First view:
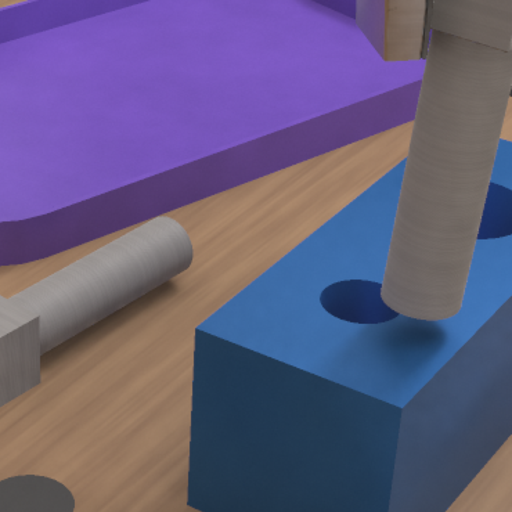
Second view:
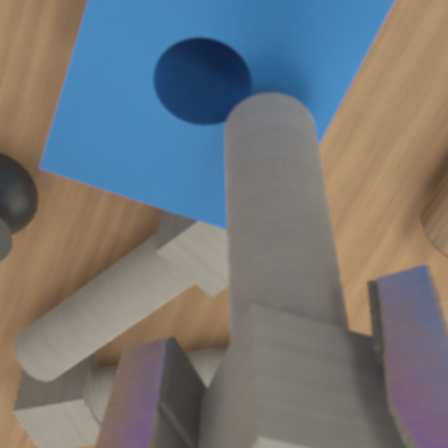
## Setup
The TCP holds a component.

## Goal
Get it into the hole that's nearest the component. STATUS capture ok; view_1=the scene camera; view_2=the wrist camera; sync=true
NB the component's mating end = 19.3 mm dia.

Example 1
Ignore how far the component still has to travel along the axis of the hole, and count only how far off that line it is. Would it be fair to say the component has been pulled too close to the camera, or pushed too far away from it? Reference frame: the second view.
pushed
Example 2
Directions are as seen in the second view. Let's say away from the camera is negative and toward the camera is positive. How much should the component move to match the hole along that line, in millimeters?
+6.3 mm
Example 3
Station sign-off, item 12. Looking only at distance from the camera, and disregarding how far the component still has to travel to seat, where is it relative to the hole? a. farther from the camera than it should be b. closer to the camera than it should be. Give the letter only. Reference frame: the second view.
a
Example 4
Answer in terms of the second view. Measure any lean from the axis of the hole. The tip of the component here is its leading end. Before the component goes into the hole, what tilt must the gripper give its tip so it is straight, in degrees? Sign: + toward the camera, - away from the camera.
+2°
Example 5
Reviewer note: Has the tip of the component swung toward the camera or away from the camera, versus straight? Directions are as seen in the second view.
The tip has swung 2° away from the camera.
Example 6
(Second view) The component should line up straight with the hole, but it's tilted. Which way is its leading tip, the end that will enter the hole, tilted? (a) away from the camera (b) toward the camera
a
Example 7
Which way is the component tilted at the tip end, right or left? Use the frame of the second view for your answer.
Left
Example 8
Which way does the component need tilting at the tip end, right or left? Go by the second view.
Right
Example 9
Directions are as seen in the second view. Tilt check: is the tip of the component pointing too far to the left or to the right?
left
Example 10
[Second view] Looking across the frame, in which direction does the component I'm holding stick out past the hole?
To the right.
